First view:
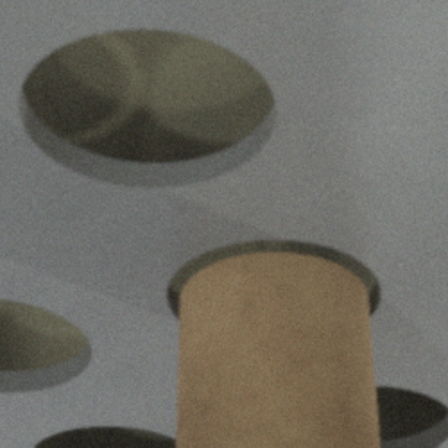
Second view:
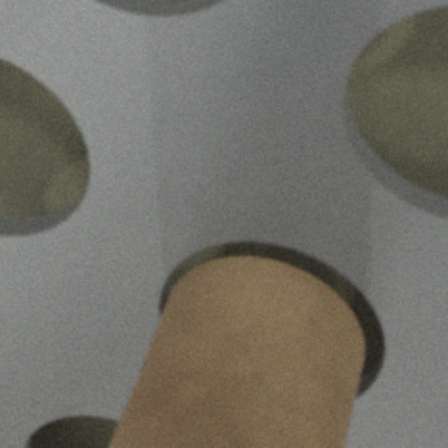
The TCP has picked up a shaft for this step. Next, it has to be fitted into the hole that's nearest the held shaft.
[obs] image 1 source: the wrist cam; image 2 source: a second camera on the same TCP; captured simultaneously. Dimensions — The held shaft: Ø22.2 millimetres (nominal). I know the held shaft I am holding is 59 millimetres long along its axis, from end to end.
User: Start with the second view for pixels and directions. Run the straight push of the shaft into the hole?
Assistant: Yes. It's lined up and straight, so slide it straight in.

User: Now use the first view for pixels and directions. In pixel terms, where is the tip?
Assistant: (273, 302)

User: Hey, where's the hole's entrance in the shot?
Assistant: (273, 297)

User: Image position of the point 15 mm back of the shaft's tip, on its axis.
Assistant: (276, 423)

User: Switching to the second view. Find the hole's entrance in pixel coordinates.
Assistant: (269, 330)

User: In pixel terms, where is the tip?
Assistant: (263, 334)

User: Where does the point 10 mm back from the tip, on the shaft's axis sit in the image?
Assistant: (242, 403)

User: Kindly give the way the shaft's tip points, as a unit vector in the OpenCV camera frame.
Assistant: [0.28, -0.51, 0.82]

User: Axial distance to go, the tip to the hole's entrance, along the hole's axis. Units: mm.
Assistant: 0.2 mm

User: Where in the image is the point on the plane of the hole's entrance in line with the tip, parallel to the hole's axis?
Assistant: (264, 333)

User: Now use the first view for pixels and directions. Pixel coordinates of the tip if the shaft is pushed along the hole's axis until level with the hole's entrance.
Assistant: (273, 301)
